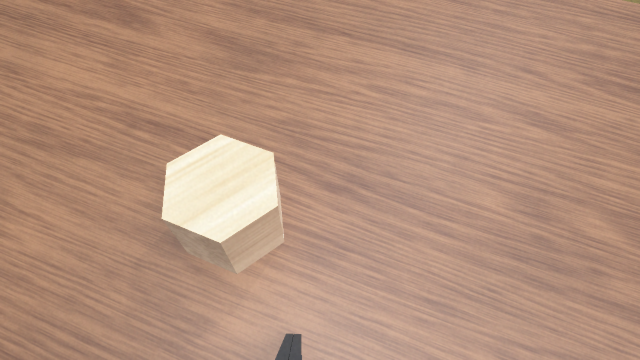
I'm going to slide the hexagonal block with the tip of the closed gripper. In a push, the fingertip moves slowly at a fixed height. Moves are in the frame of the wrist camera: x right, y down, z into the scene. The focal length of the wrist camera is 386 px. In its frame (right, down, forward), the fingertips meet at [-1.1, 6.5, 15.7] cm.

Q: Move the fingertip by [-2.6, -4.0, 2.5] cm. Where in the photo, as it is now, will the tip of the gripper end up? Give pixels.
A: [241, 233]

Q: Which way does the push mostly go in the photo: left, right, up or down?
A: up

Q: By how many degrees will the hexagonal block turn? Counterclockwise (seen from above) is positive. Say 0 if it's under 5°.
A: 0
